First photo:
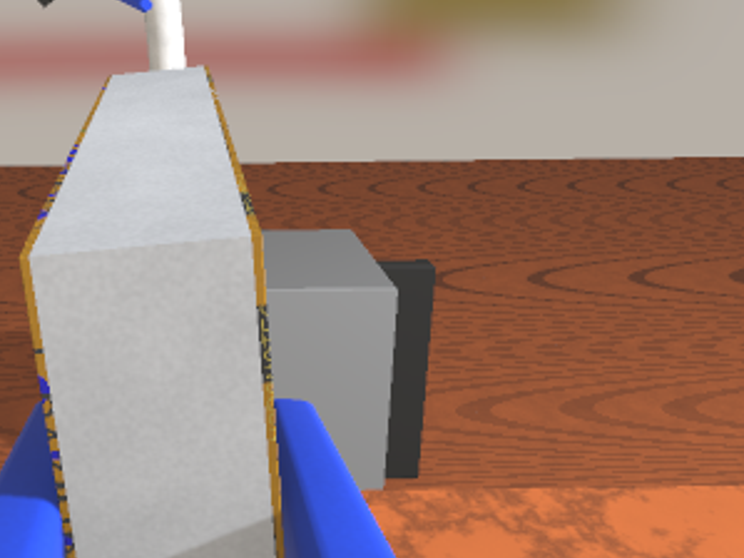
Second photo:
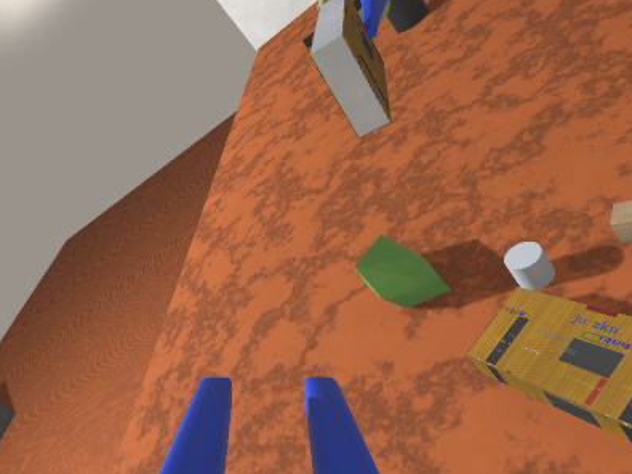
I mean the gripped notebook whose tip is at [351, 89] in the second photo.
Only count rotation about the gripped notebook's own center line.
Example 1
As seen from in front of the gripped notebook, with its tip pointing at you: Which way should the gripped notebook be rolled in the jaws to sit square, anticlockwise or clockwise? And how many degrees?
5.3° anticlockwise
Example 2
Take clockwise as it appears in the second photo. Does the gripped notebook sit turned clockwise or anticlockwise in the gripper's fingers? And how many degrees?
5.3° clockwise
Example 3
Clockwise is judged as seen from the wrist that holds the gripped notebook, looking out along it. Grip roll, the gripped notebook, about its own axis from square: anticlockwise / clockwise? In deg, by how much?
5.3° anticlockwise
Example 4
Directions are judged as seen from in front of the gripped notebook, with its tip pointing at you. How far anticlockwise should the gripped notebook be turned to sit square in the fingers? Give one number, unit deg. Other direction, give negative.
5.3
